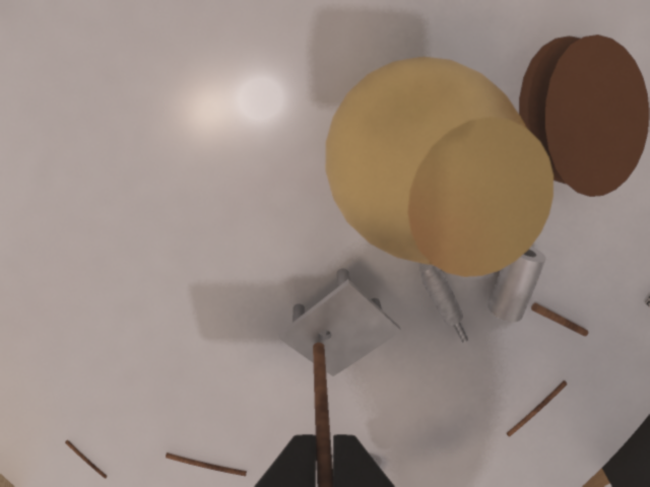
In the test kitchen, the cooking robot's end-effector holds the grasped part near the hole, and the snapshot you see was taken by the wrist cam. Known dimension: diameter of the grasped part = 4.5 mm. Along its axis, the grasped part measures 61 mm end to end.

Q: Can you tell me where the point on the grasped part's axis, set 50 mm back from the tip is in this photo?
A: (324, 461)

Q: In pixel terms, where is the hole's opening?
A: (324, 335)

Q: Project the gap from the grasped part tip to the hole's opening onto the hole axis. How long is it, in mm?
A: 2.0 mm

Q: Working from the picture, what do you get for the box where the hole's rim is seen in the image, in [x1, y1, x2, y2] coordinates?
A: [318, 330, 331, 340]

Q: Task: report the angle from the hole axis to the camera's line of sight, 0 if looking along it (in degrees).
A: 41.3°

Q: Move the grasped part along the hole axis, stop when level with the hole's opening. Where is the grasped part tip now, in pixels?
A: (318, 342)

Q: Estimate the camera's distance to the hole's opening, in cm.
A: 13.3 cm

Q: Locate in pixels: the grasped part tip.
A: (318, 346)

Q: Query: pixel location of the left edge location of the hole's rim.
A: (318, 335)

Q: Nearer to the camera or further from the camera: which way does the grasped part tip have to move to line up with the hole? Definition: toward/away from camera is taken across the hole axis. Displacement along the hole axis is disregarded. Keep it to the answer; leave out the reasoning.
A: Nearer

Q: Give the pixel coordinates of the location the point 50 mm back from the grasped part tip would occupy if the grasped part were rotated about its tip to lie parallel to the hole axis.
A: (324, 461)

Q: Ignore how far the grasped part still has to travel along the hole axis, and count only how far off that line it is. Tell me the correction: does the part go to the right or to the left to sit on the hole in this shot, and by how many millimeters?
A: To the right, 2.6 millimeters

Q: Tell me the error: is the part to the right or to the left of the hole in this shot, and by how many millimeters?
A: To the left, 2.6 millimeters

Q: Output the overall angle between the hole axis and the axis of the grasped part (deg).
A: 0.0°
